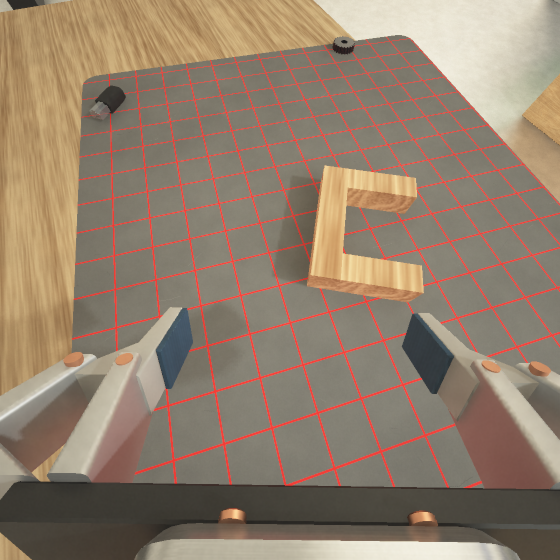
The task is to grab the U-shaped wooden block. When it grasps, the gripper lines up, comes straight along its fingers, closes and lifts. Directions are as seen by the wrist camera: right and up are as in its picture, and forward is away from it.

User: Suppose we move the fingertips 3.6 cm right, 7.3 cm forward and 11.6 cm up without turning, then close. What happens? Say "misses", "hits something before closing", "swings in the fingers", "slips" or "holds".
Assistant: misses

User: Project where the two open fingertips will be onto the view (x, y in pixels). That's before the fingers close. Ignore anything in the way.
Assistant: (275, 149) and (403, 153)

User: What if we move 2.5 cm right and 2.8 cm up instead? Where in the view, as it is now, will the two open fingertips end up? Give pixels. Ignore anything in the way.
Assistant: (247, 260) and (462, 265)

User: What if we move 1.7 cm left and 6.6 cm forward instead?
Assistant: (200, 308) and (334, 311)

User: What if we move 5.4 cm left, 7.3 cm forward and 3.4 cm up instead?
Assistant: (153, 260) and (282, 263)

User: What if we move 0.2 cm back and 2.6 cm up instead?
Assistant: (189, 266) and (408, 271)

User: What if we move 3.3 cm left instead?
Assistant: (116, 325) and (332, 330)

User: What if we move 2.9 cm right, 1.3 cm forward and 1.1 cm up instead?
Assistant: (260, 297) and (452, 301)
